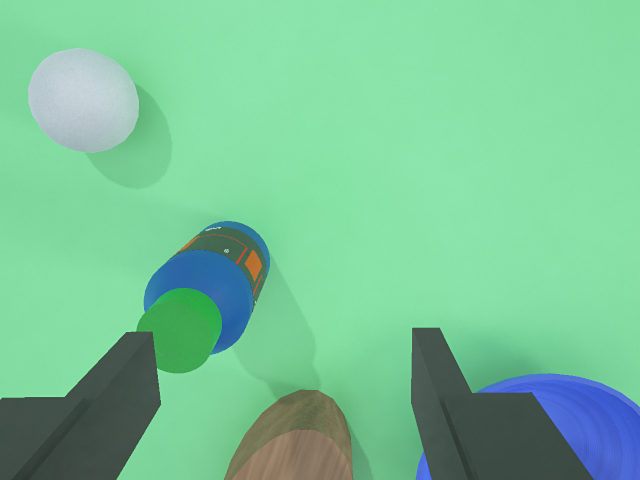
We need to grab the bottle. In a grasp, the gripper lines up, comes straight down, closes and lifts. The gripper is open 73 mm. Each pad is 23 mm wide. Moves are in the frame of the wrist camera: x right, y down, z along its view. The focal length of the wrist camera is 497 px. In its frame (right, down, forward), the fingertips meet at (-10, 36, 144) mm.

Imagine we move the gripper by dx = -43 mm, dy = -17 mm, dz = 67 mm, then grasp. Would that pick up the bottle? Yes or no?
Yes
